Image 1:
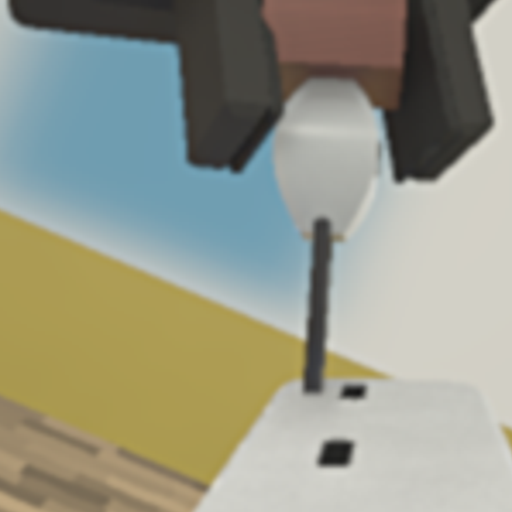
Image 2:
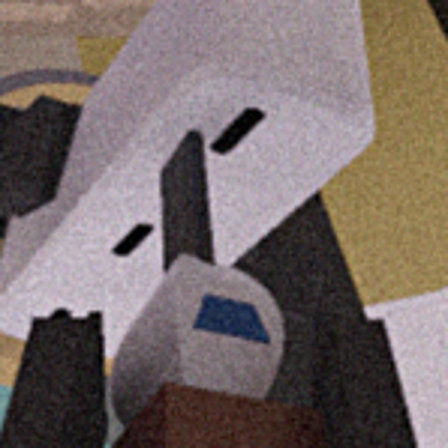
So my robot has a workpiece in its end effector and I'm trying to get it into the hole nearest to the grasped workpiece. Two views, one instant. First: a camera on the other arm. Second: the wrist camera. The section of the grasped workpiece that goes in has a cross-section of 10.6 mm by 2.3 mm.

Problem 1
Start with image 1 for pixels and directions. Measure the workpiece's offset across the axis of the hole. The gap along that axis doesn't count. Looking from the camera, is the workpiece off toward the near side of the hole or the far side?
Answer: Near side
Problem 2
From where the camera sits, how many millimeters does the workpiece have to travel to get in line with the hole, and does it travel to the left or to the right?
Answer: 5.2 mm, to the right
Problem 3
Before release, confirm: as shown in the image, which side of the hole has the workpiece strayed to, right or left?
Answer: Left
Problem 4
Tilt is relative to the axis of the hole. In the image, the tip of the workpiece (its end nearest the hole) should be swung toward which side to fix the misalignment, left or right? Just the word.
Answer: right
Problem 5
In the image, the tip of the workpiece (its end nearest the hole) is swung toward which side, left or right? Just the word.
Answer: left
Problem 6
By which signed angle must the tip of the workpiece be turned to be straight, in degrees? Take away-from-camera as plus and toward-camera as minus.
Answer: +9°
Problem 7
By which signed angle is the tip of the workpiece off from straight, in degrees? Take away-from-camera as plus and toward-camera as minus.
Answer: -9°
